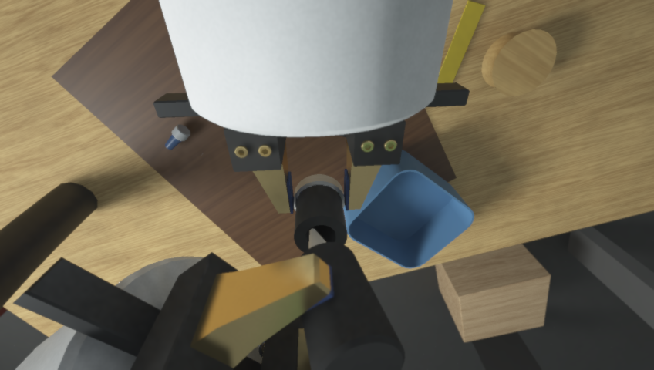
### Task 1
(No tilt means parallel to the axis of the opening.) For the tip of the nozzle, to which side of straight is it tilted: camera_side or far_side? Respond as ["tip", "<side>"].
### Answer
["tip", "far_side"]
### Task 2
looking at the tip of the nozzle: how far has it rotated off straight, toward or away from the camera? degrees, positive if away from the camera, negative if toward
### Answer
+7.7°
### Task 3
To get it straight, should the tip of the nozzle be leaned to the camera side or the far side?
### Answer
Lean it 7.7° to the camera side.
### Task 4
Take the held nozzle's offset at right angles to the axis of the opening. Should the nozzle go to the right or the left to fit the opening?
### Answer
It should go to the right.
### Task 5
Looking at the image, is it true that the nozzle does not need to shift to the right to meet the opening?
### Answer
No
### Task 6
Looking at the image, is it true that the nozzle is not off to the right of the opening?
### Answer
Yes
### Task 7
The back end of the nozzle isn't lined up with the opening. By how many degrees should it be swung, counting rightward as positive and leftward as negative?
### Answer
-10.6°
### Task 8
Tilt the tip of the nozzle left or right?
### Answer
Right
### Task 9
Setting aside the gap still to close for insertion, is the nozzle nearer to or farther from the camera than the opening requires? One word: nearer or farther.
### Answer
nearer
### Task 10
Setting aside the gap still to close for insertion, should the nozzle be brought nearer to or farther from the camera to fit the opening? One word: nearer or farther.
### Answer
farther
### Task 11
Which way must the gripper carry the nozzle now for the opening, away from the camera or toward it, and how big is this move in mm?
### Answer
Away from the camera, 3.7 mm.
